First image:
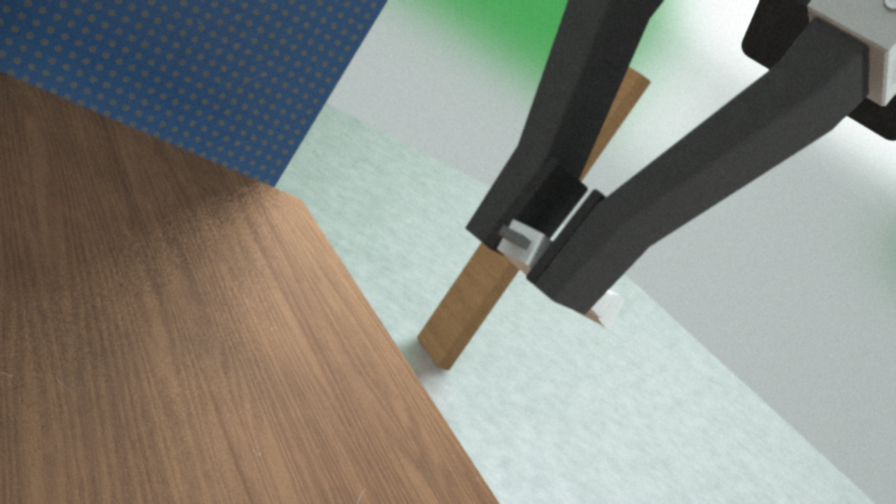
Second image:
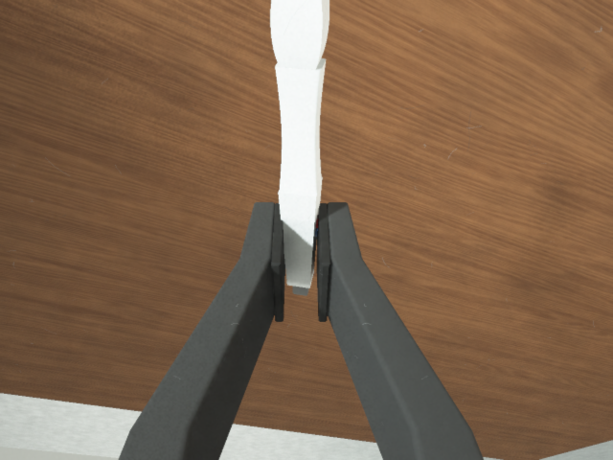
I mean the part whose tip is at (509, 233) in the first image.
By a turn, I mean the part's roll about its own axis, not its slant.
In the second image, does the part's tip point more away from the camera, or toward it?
Away
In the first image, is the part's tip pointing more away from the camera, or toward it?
Toward
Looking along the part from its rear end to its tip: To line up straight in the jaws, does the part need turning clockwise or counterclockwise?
Counterclockwise
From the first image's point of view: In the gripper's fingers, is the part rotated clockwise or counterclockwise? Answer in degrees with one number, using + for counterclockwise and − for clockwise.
11
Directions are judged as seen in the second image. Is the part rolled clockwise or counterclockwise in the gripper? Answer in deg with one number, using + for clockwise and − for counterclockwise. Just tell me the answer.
11
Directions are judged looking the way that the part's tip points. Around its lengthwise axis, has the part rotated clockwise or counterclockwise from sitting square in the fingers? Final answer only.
Clockwise
